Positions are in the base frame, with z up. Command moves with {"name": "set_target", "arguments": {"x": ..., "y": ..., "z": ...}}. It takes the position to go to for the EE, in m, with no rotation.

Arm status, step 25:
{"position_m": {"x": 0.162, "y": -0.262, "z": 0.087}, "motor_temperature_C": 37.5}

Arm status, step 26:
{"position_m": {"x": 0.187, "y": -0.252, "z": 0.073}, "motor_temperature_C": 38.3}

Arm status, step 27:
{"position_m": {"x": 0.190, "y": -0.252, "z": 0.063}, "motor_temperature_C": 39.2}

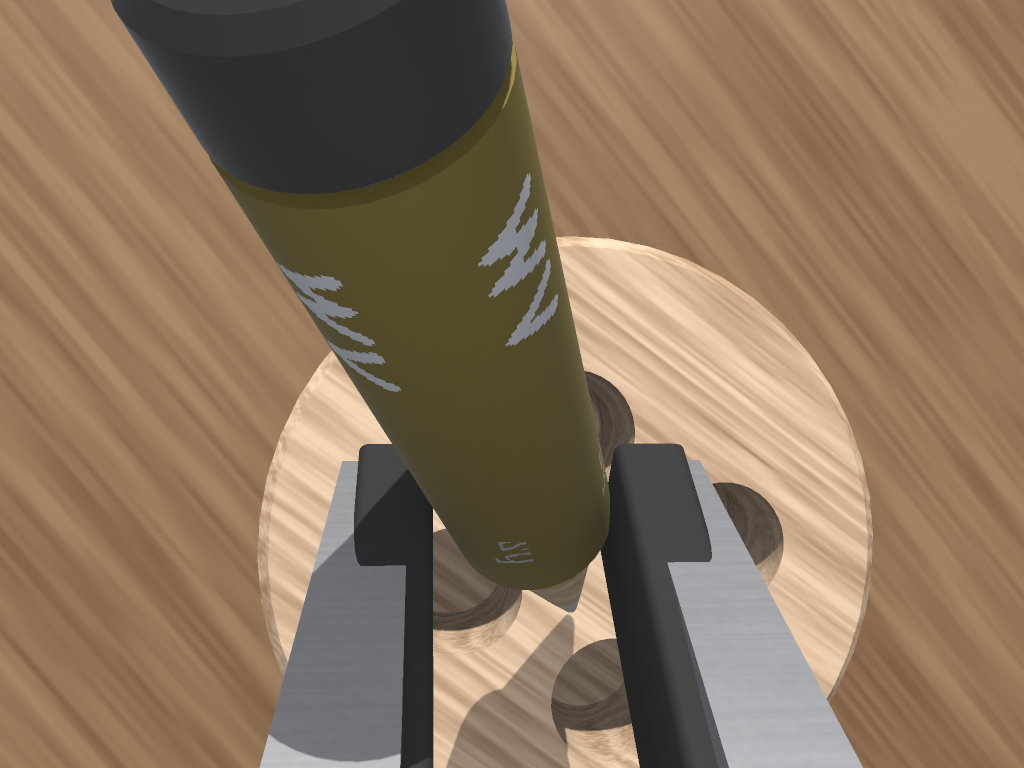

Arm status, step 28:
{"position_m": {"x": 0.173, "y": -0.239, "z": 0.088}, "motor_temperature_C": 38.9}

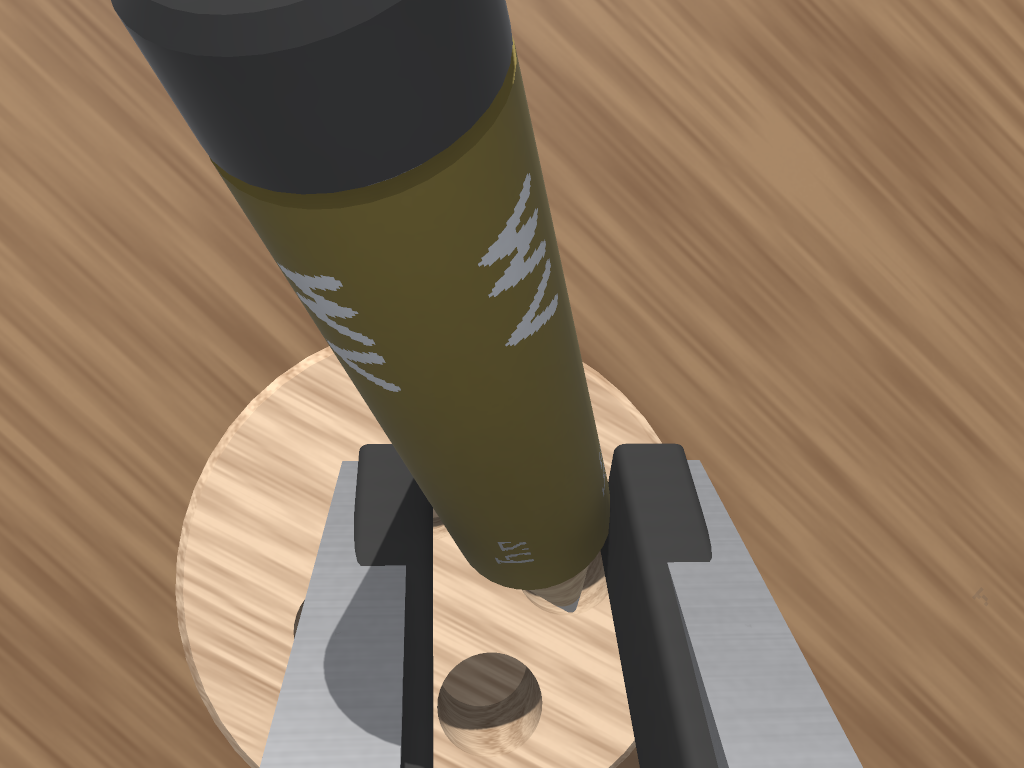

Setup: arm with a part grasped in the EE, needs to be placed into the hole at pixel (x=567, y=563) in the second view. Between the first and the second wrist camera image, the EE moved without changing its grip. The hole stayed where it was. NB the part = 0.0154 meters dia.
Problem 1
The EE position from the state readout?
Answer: {"x": 0.173, "y": -0.239, "z": 0.088}

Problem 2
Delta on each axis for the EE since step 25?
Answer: {"x": 0.011, "y": 0.023, "z": 0.001}
